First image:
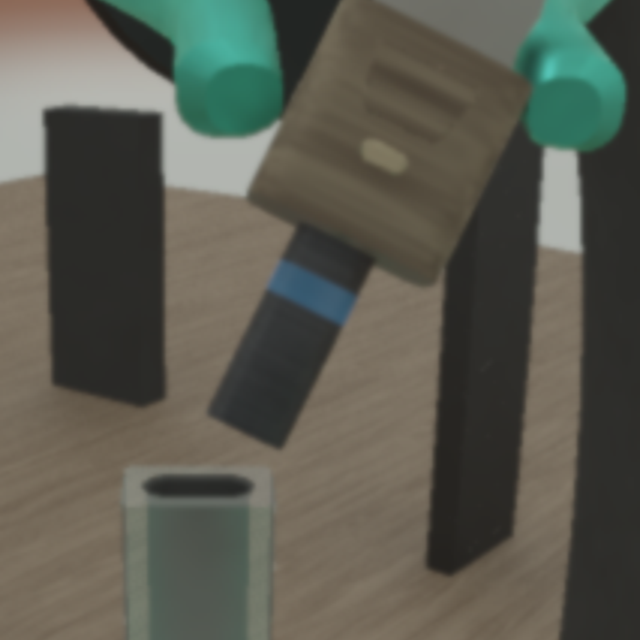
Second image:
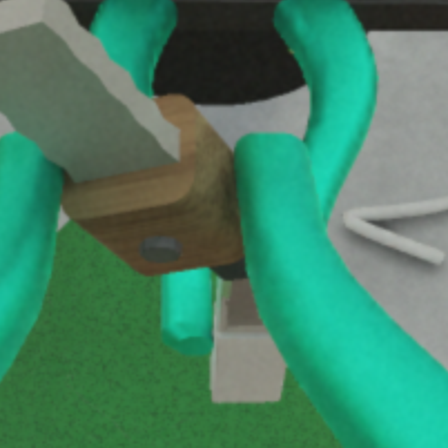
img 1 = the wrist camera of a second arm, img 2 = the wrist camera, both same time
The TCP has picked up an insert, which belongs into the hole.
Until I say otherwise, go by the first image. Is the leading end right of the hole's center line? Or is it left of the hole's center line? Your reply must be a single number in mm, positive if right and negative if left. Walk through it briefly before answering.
Leading end at (243, 432), hole at (198, 485)
Gap along the axis ≈ 1.6 mm
Pushed straight in, it lands at (243, 451)
Its miss has a component of 44.5 px right
Scale that way ≈ 13.54 px/mm
Offset = 44.5 / 13.54 = 3.3 mm
Answer: 3.3
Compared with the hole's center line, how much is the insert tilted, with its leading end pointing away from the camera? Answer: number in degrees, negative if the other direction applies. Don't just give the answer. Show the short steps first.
If it were straight, the insert would be seen about 70° from end-on
It's seen about 87° from end-on
Its tail end leans 87 - 70 = 17° away from the camera, so its leading end points towards the camera
Answer: -17
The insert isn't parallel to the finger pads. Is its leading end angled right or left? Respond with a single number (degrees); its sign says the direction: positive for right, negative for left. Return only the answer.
-26
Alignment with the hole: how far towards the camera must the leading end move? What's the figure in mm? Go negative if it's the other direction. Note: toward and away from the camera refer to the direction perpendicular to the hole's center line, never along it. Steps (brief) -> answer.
The first image: leading end at (243, 432), hole at (198, 485)
The second image: leading end at (242, 268), hole at (263, 236)
Let g be the gap along the axis, d the offset away from the first image's camera, and s the offset to the right in the first image
s ≈ 3.3 mm
In the first image it looks 4.0 mm out along the axis: 0.92 g + 0.38 d - 0.01 s = 4.0
In the second image it looks -4.4 mm out along the axis: 0.65 g - 0.75 d - 0.11 s = -4.4
Solving: g = 1.6 mm, d = 6.8 mm
Answer: 6.8
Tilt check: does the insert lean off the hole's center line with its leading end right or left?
Left
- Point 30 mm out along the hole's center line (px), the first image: (198, 62)
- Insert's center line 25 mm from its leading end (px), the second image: (158, 187)
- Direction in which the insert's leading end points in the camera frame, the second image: [0.43, 0.51, 0.74]
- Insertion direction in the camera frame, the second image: [-0.01, 0.77, 0.64]
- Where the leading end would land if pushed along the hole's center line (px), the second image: (241, 275)
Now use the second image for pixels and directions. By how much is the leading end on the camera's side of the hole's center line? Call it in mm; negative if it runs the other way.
7.2
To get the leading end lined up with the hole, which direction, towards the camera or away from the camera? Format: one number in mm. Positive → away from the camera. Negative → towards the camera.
7.2
